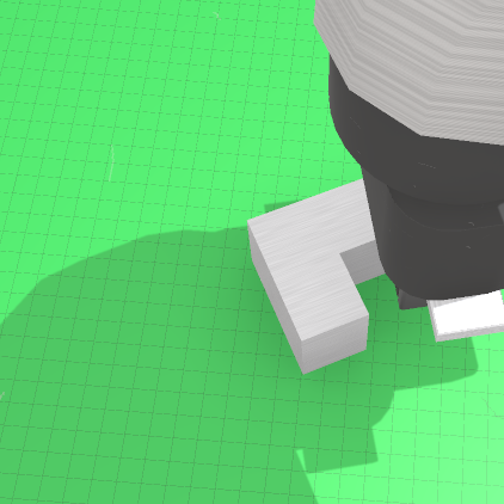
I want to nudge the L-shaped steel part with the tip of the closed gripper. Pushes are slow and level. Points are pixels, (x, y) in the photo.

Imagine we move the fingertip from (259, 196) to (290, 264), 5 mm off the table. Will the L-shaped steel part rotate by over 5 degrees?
Yes
